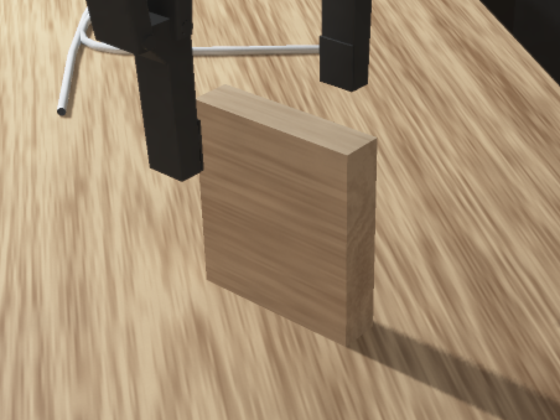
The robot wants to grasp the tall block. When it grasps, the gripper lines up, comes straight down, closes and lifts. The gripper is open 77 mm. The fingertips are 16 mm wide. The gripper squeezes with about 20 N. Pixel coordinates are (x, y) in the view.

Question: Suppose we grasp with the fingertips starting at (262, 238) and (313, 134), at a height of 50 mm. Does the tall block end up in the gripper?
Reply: Yes.
